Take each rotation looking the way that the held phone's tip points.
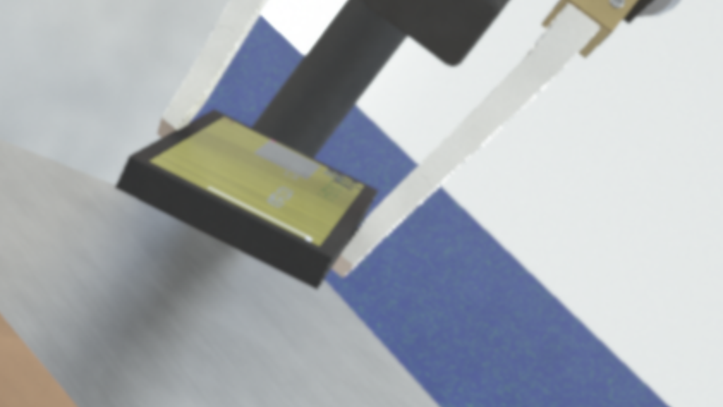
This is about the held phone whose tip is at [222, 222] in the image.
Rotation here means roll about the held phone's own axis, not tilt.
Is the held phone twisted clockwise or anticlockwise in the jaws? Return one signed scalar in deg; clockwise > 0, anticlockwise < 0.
11.2

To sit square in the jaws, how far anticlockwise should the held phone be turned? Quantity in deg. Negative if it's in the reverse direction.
11.2
